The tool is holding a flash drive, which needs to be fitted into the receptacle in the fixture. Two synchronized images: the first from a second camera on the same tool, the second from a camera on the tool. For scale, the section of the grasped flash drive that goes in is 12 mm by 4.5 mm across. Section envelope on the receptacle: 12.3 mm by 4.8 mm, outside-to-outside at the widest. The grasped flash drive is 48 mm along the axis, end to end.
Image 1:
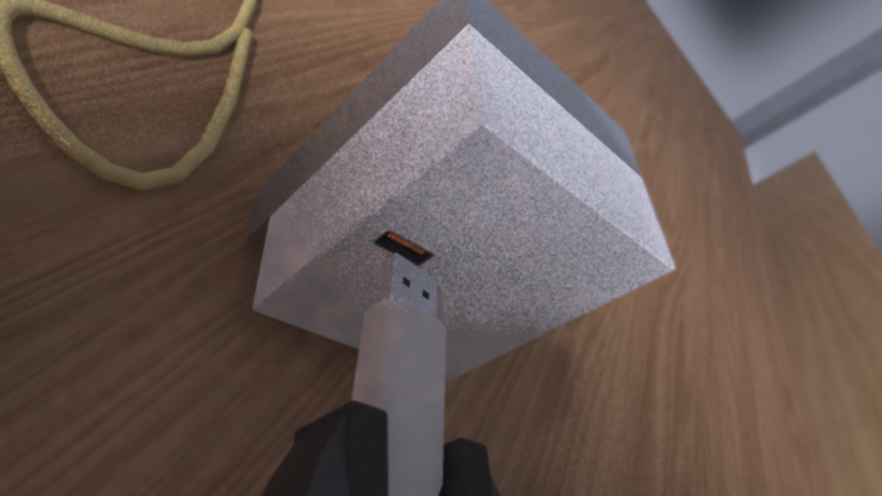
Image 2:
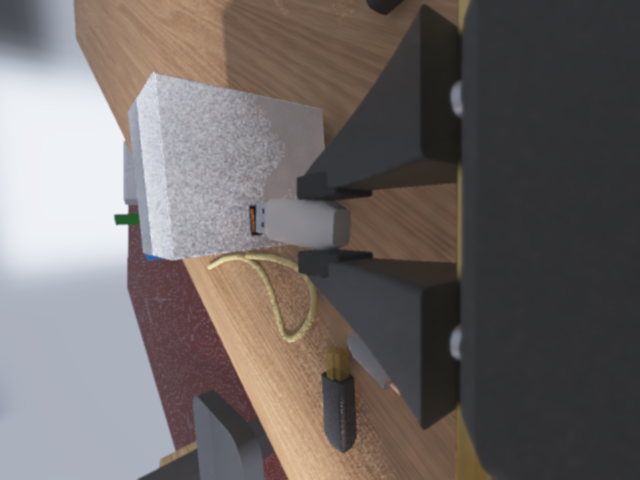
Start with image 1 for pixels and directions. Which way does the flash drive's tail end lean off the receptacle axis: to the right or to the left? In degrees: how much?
4 degrees left
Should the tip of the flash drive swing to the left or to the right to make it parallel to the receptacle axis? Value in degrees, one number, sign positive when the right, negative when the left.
-4
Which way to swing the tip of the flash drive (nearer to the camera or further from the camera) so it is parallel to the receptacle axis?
nearer
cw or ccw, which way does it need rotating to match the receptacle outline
ccw
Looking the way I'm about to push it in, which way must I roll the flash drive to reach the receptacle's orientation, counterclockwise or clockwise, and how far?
Counterclockwise, 3°.
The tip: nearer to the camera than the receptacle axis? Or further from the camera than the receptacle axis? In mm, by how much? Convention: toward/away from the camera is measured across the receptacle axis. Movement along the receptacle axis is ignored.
0.5 mm further
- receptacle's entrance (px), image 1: (404, 248)
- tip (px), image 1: (410, 271)
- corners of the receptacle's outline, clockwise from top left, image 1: (373, 242), (388, 231), (433, 254), (418, 265)
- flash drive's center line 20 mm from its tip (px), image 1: (403, 356)
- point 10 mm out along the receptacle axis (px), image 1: (404, 288)
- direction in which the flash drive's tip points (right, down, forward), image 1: [0.03, -0.74, 0.67]
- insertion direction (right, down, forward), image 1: [-0.04, -0.78, 0.62]
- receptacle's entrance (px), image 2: (255, 220)
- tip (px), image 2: (260, 217)
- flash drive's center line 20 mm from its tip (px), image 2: (288, 220)
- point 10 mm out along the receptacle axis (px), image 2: (267, 219)
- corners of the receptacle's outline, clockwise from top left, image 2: (249, 205), (259, 205), (261, 234), (251, 235)
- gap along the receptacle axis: 5.4 mm
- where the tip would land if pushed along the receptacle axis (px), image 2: (254, 217)
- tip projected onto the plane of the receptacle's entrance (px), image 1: (409, 250)
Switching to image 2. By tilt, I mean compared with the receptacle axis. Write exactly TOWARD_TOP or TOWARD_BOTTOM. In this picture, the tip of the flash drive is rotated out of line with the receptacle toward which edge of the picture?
TOWARD_TOP
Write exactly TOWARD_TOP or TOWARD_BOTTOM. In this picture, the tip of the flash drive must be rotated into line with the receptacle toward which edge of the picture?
TOWARD_BOTTOM
